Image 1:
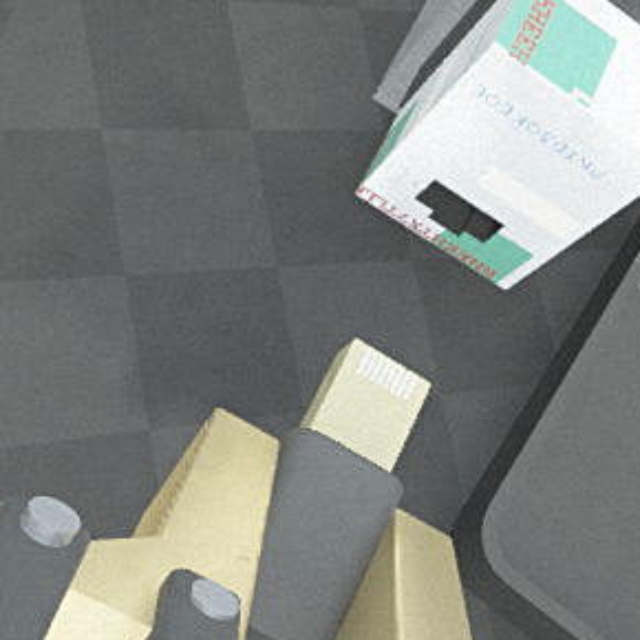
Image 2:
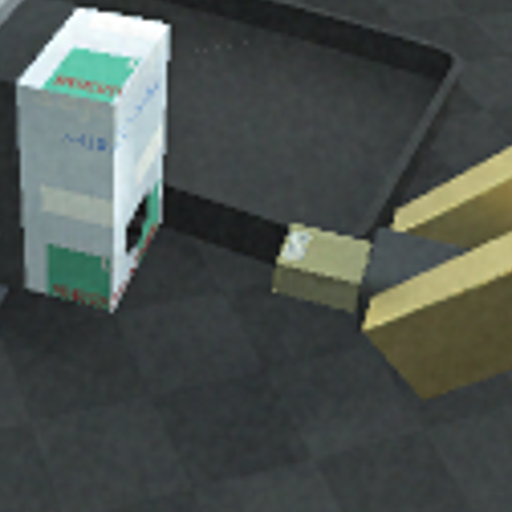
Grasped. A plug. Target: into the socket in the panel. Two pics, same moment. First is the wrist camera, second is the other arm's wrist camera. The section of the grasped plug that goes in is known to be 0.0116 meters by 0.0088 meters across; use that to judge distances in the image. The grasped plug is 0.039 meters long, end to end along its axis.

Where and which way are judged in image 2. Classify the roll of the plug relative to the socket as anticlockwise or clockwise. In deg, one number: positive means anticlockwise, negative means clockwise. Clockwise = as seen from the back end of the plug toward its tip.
0

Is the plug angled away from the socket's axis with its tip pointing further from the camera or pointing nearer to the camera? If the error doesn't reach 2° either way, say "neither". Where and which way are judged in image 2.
neither
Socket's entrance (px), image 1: [459, 211]
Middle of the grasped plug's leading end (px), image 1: [384, 367]
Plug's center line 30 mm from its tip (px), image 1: [285, 571]
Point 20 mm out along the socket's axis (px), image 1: [405, 324]
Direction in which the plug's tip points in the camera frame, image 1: [0.34, -0.80, 0.49]
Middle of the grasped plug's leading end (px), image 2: [282, 256]
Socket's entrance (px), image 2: [137, 221]
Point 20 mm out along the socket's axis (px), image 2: [244, 247]
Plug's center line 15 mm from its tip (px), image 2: [364, 277]
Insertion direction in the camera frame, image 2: [-0.93, -0.25, 0.26]
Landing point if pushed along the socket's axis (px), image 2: [137, 221]
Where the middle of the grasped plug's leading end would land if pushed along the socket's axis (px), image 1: [459, 212]

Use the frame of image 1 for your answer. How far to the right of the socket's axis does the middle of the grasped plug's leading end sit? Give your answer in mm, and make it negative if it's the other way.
0

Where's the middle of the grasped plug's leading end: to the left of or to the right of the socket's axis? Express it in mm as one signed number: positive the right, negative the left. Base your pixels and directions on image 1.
0
